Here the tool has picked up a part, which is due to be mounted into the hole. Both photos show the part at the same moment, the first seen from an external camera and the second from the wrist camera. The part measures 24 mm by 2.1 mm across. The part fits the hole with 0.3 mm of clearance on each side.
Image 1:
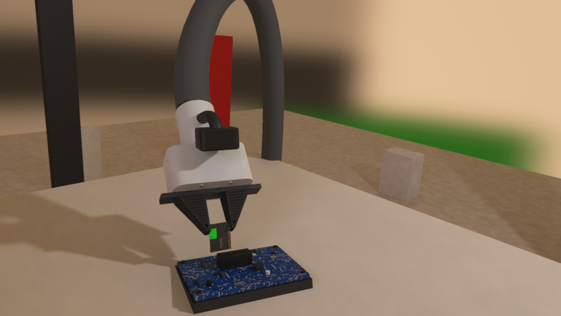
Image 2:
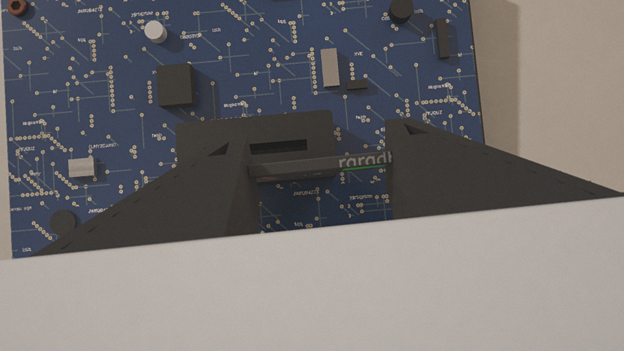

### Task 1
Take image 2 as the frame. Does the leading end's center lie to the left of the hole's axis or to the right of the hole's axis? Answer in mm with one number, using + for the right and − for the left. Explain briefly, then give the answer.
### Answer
Leading end at x=317, y=170, hole at x=255, y=149
Gap along the axis ≈ 3.3 mm
Pushed straight in, it lands at x=317, y=171
Its miss has a component of 62.3 px to the right
Scale that way ≈ 4.21 px/mm
Offset = 62.3 / 4.21 = 14.8 mm
Answer: 14.8
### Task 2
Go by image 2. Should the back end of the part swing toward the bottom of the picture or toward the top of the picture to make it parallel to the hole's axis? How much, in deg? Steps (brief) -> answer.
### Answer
Leading end at x=317, y=170
30 mm back along its center line: x=320, y=164
If it were straight, that would be at x=315, y=156
The difference has a component of 7.8 px toward the bottom of the picture
At about 5.9 px/mm, that's 7.8 / 5.9 = 1.3 mm
Its back end leans asin(1.3 / 30) = 2° that way, so its leading end points toward the top of the picture
Answer: Up, 2°
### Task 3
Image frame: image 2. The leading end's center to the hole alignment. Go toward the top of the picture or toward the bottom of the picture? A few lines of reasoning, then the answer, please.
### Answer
Leading end at x=317, y=170, hole at x=255, y=149
Gap along the axis ≈ 3.3 mm
Pushed straight in, it lands at x=317, y=171
Its miss has a component of 22.3 px toward the bottom of the picture
Scale that way ≈ 4.2 px/mm
Offset = 22.3 / 4.2 = 5.3 mm
Answer: Up
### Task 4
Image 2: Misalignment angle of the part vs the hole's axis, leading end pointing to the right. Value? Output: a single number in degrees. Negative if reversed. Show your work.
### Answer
Leading end at x=317, y=170
30 mm back along its center line: x=320, y=164
If it were straight, that would be at x=315, y=156
The difference has a component of 4.9 px to the right
At about 5.93 px/mm, that's 4.9 / 5.93 = 0.8 mm
Its back end leans asin(0.8 / 30) = 2° that way, so its leading end points to the left
Answer: -2
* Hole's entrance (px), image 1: x=234, y=253
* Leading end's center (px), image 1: x=220, y=250
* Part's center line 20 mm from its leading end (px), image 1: x=220, y=233
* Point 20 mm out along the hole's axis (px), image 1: x=234, y=236
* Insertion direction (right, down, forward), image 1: [-0.02, 0.98, 0.18]
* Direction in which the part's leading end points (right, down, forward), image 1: [0.02, 0.99, 0.15]
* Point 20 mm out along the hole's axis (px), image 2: x=241, y=137
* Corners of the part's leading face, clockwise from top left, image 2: x=265, y=171, x=369, y=160, x=369, y=169, x=266, y=180
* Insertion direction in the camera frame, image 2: [0.02, 0.07, 1.00]
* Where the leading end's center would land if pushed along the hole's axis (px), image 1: x=220, y=253
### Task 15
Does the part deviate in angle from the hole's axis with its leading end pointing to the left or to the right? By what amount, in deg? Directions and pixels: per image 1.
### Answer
Right, 2°
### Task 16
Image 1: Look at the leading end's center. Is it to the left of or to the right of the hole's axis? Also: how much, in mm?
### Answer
Left, 15.6 mm
